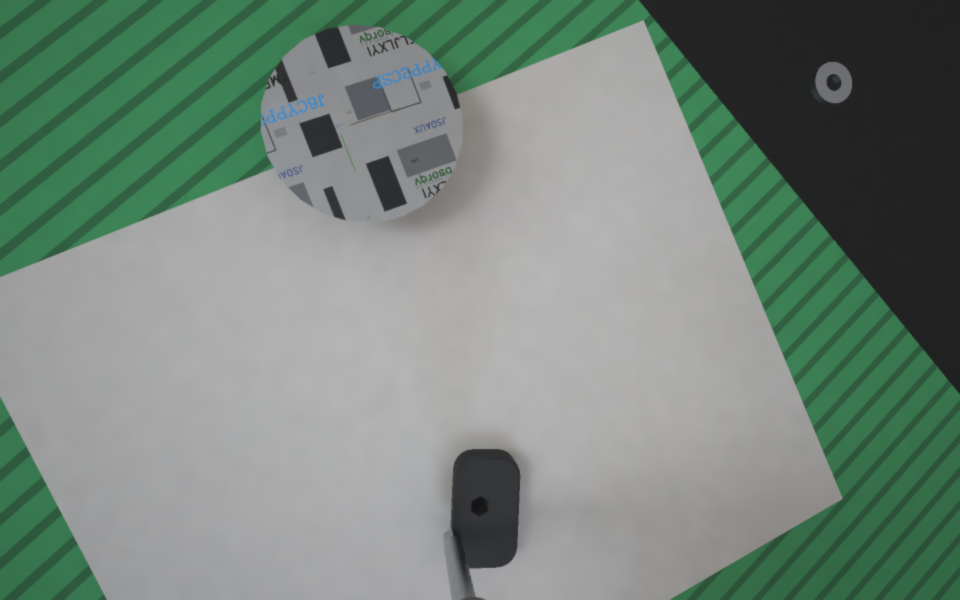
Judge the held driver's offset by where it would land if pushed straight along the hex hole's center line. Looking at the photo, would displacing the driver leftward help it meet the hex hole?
No

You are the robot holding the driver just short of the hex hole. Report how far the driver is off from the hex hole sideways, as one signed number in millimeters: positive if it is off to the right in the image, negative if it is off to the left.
-18 mm

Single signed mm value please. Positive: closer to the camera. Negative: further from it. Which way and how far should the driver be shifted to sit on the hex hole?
10

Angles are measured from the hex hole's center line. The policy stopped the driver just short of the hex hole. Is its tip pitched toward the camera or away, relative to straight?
Its tip is pitched away from the camera.

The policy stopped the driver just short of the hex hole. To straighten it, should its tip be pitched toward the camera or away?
Its tip should be pitched toward the camera.

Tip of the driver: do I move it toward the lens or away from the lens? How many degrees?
Toward the lens, 4°

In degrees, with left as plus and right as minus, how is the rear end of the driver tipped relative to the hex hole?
-2°

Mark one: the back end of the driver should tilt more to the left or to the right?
left

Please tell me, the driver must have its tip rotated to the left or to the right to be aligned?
To the right.
